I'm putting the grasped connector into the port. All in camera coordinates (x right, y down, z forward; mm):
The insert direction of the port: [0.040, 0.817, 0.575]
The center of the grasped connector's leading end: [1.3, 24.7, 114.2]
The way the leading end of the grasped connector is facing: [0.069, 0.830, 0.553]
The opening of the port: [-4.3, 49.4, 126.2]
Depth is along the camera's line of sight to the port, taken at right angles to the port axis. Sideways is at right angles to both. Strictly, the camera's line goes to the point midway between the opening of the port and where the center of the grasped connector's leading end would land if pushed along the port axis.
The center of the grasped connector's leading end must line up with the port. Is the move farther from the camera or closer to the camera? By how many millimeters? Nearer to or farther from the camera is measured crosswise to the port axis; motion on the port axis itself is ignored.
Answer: closer, 3.9 mm

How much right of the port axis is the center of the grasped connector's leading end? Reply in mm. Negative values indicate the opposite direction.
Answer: 6.9

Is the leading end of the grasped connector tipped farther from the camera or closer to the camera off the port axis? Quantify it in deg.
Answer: closer, 2°

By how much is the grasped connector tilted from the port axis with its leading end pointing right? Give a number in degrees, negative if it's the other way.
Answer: 2
